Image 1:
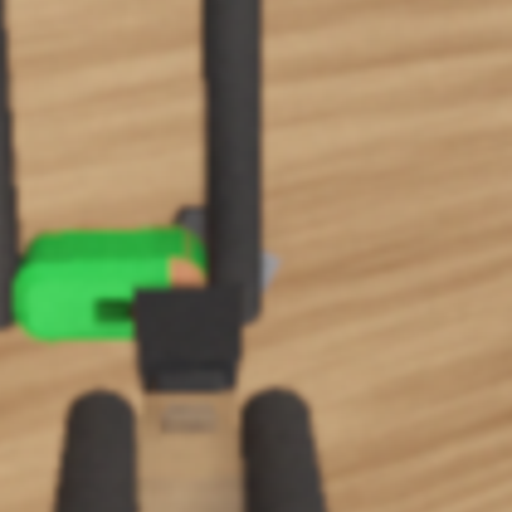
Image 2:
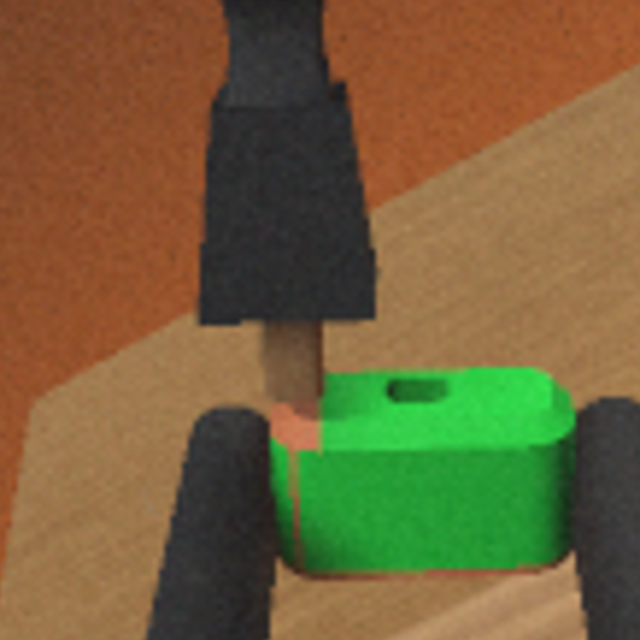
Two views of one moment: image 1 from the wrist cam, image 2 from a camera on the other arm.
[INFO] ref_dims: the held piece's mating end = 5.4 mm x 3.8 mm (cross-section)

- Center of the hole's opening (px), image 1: (111, 310)
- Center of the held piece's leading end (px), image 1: (187, 292)
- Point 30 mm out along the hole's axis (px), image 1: (102, 407)
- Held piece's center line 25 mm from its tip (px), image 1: (188, 380)
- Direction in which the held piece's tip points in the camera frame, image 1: [-0.03, -0.46, 0.89]
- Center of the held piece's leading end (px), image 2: (295, 392)
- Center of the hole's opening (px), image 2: (417, 390)
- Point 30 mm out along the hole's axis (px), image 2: (410, 77)
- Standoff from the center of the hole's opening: 2.1 mm
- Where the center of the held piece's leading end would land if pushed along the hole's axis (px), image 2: (296, 412)
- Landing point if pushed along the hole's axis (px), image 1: (186, 286)
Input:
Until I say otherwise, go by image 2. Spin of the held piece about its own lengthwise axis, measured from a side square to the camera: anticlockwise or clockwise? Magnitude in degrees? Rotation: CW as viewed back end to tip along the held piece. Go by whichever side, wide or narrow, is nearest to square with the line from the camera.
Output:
Can't tell exactly from this view: probably between 26° clockwise and 20° anticlockwise. A closer look or another angle would help.
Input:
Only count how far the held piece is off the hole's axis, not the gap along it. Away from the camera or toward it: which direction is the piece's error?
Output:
Toward the camera.
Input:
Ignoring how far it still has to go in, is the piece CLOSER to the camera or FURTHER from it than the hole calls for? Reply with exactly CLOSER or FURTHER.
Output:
CLOSER
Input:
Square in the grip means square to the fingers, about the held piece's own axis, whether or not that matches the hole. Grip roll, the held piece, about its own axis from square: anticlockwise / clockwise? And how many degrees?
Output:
Unclear from this view: probably between 27° clockwise and 7° anticlockwise. I'd look again from closer, or from another side.
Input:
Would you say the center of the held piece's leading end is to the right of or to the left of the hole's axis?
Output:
Left
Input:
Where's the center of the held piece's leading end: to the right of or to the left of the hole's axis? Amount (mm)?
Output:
11.1 mm left
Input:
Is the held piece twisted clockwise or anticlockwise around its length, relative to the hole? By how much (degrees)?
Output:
Unclear from this view: probably between 29° clockwise and 5° anticlockwise. A closer look or another angle would help.
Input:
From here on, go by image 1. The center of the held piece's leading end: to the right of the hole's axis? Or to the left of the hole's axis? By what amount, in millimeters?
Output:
10.7 mm right
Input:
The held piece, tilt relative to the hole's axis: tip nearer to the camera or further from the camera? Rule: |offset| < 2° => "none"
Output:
Nearer
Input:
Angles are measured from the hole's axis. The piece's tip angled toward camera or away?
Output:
toward
